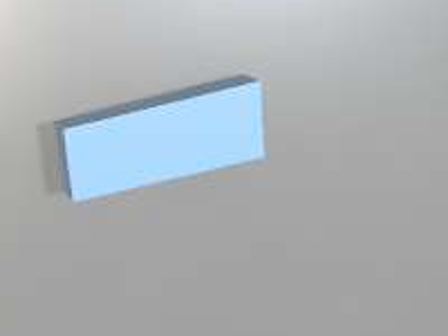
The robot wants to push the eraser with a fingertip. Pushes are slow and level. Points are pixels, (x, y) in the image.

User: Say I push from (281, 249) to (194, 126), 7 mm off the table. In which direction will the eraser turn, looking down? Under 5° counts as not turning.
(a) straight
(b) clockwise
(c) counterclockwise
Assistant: c
